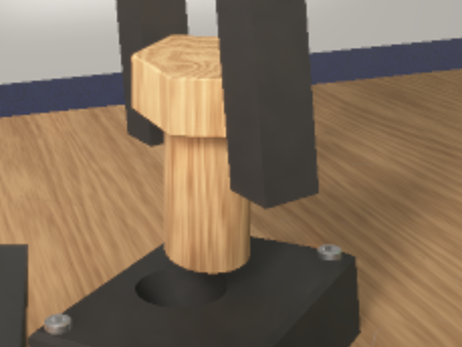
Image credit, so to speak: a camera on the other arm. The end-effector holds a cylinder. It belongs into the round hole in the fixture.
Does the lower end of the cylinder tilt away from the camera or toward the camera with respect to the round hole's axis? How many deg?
away, 9°
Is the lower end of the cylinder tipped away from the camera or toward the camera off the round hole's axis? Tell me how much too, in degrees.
away, 9°
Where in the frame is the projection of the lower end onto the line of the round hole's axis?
[178, 255]
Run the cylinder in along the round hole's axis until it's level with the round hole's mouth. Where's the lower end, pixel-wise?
[209, 280]
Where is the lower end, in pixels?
[206, 249]
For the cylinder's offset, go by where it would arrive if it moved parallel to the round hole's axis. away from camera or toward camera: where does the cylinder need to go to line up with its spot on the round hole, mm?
toward camera, 3.9 mm
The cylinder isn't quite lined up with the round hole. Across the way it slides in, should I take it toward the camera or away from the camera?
toward
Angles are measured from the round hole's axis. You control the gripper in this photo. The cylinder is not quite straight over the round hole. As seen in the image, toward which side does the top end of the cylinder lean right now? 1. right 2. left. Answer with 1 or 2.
1
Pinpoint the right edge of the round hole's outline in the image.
[226, 286]
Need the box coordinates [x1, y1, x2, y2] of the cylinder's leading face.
[164, 227, 249, 273]
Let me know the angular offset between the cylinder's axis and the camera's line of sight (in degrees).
60°
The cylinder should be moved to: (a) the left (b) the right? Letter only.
a
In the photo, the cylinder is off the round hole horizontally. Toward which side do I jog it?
The left side
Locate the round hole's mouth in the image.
[180, 287]
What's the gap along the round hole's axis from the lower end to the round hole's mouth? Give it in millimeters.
8.7 mm
